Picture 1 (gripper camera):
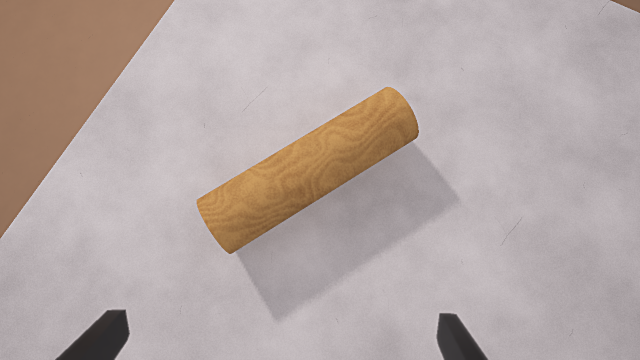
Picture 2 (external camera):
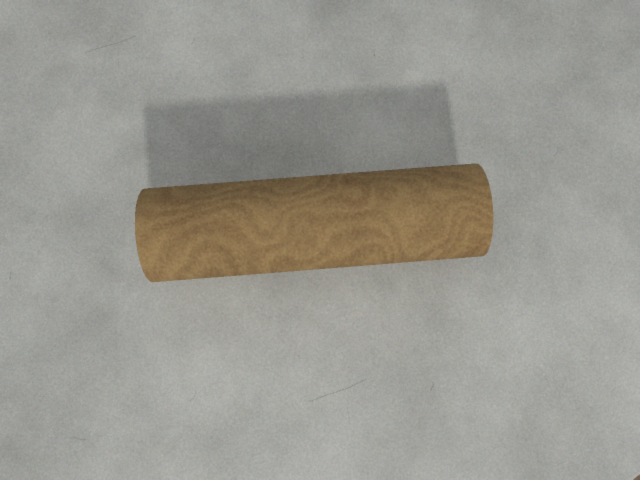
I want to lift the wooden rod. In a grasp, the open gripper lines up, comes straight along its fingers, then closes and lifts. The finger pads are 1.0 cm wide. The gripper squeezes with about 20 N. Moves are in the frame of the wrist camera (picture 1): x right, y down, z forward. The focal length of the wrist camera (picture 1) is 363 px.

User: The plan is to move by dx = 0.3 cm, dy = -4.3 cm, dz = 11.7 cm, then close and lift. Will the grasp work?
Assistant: No

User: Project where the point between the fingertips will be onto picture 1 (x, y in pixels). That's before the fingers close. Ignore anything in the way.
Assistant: [308, 177]

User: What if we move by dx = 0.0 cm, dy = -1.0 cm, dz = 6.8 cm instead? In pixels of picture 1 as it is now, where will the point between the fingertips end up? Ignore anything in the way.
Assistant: [297, 245]

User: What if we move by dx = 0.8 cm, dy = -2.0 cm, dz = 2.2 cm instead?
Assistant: [312, 241]

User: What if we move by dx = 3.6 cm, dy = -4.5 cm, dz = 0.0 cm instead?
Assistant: [408, 165]

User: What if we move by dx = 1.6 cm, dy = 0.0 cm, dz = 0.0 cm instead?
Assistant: [339, 323]
